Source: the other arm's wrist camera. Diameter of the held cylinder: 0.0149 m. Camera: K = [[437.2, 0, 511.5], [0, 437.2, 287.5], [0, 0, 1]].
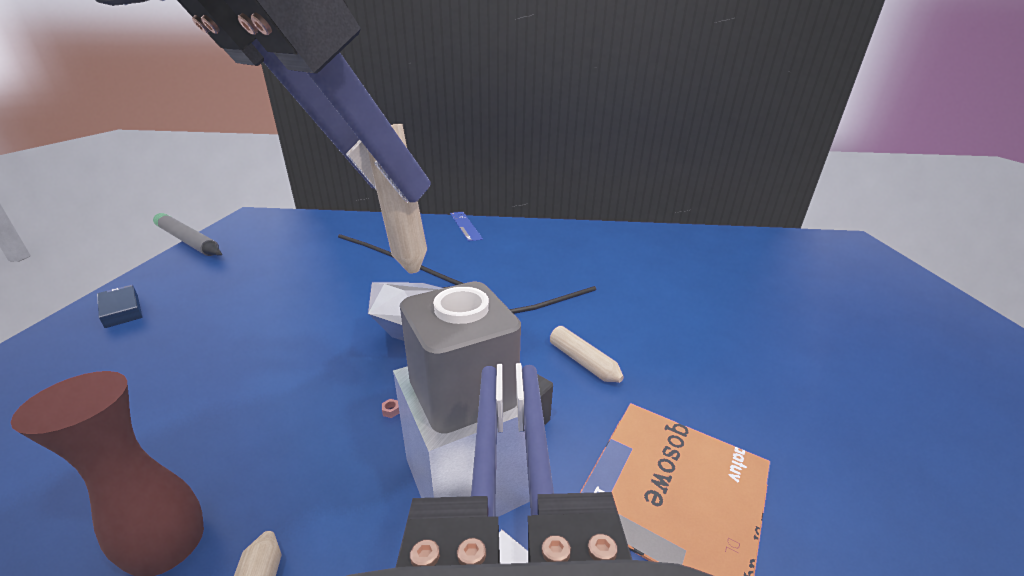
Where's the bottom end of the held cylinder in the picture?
(413, 271)
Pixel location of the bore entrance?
(461, 299)
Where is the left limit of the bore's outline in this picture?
(440, 301)
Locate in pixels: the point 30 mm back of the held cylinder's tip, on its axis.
(399, 202)
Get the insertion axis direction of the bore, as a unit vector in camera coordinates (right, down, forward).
[-0.02, 0.87, 0.50]
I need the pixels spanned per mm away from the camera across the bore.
1.3
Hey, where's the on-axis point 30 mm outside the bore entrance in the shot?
(457, 228)
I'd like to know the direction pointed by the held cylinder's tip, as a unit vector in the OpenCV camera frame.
[0.11, 0.91, 0.39]
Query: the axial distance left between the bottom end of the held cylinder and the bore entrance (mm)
1.3 mm
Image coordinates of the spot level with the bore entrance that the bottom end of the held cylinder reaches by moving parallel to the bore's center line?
(414, 274)
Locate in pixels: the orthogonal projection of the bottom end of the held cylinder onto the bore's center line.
(461, 297)
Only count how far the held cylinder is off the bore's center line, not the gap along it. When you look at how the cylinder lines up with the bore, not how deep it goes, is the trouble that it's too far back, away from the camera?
Yes
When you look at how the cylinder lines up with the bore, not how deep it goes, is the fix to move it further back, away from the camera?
No
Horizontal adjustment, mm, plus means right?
18.3 mm
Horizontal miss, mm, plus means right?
-18.3 mm
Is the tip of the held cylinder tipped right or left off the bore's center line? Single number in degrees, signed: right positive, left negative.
+6
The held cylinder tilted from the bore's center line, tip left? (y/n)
no
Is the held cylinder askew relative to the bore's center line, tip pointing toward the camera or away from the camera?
toward
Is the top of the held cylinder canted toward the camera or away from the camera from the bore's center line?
away
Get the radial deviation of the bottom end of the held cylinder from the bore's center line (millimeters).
30.7 mm
